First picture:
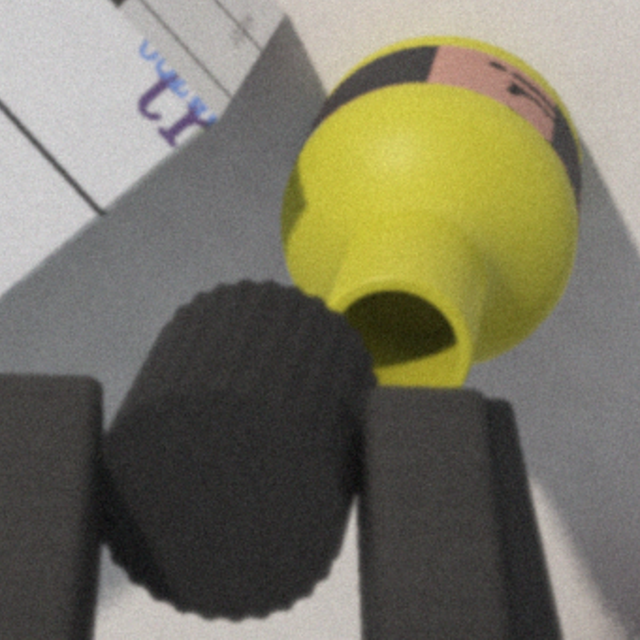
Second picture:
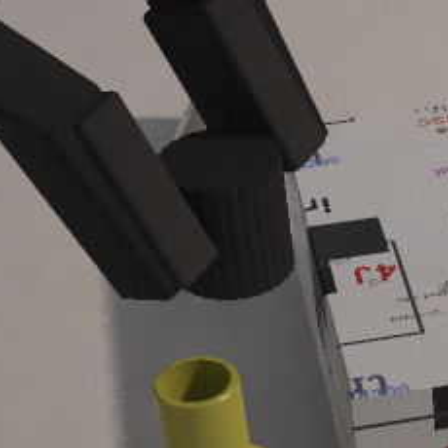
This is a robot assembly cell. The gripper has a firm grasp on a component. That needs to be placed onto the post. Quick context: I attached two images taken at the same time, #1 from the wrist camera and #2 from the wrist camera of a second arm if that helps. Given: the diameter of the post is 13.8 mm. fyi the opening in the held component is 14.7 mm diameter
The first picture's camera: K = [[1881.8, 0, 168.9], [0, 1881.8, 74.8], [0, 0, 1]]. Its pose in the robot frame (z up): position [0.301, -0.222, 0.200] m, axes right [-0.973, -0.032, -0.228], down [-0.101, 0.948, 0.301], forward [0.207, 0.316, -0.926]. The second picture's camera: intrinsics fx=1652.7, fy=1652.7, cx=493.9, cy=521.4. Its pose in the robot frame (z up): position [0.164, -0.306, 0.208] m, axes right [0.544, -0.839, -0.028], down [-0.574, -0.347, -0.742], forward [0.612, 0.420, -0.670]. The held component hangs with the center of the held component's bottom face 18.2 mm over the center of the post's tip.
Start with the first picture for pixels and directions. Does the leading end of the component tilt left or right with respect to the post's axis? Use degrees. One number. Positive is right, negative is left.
0
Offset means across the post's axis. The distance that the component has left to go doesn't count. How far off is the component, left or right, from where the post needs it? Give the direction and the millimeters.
9 mm left
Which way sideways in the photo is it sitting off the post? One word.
left
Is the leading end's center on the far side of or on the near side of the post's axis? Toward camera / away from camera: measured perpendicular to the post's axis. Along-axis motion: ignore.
near side
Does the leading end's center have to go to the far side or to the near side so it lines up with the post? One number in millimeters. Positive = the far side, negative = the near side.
2
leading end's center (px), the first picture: (263, 386)
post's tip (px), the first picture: (394, 348)
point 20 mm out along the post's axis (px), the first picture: (365, 458)
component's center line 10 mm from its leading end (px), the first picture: (239, 446)
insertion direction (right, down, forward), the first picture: [0.23, -0.30, 0.93]
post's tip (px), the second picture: (195, 380)
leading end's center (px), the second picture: (235, 266)
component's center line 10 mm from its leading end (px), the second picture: (226, 210)
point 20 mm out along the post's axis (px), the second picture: (176, 276)
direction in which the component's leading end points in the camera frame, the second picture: [0.03, 0.74, 0.67]
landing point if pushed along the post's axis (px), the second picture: (249, 360)
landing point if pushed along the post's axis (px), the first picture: (300, 293)
